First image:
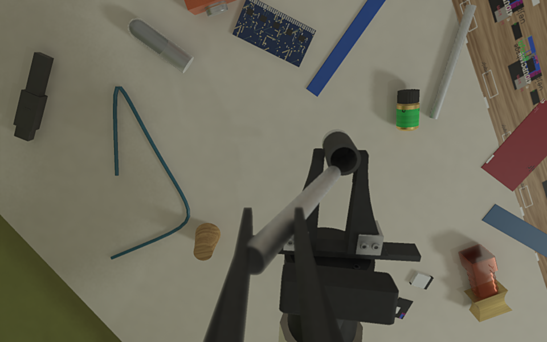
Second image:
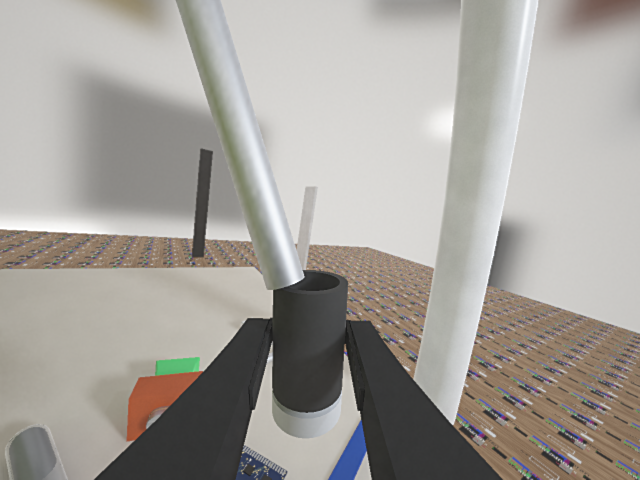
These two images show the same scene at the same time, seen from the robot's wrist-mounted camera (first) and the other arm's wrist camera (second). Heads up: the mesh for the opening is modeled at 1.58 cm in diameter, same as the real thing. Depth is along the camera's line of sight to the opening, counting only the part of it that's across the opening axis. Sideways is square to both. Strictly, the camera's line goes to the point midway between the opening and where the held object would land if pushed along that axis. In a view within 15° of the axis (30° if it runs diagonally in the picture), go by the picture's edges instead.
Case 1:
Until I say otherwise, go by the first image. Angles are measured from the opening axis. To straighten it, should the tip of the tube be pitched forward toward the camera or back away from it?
The tip should be pitched forward toward the camera.
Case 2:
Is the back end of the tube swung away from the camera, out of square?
No
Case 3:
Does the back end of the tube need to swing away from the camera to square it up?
Yes
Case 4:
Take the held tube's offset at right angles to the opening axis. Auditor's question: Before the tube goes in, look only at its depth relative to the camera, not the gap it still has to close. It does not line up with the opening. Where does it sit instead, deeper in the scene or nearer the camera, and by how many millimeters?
Deeper in the scene, 5.0 mm
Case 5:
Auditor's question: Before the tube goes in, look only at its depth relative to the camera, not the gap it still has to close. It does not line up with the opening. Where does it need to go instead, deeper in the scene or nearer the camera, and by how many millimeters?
Nearer the camera, 5.0 mm
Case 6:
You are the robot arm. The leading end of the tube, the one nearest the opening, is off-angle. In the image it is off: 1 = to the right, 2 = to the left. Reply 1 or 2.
1
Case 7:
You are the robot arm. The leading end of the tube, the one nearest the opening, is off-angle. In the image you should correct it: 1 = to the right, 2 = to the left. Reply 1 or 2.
2
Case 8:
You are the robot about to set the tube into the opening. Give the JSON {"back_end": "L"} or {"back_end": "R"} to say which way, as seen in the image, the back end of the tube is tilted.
{"back_end": "L"}
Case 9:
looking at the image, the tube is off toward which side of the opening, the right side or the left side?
the left side
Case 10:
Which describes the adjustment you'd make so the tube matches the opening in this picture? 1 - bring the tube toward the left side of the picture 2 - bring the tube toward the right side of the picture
2
